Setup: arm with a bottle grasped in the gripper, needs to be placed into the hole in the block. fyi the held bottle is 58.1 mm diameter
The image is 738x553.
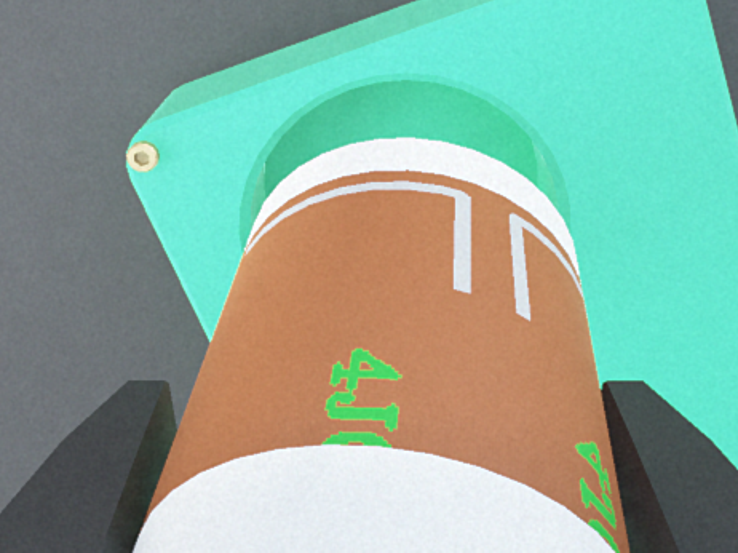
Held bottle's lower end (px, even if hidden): (410, 267)
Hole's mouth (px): (404, 232)
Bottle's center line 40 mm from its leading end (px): (392, 473)
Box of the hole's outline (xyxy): [248, 83, 559, 366]
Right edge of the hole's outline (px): (560, 219)
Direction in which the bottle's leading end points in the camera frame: [0.10, -0.48, 0.87]
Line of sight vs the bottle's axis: 43°
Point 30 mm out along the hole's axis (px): (411, 316)
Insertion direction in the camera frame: [0.00, -0.27, 0.96]
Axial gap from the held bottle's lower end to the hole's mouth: 19.1 mm
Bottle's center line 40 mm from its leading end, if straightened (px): (424, 425)
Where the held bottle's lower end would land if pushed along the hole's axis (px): (406, 219)

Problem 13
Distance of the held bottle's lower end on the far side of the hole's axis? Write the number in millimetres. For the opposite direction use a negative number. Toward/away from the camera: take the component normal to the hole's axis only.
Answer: -3.0

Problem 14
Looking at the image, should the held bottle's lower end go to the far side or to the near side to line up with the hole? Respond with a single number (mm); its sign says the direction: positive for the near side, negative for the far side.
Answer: -3.0

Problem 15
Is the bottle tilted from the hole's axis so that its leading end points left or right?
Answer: Right

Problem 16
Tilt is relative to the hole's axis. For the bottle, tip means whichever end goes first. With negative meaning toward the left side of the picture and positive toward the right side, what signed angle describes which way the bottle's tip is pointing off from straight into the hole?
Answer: +7°

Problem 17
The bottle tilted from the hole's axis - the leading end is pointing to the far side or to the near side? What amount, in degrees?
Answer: Near side, 12°
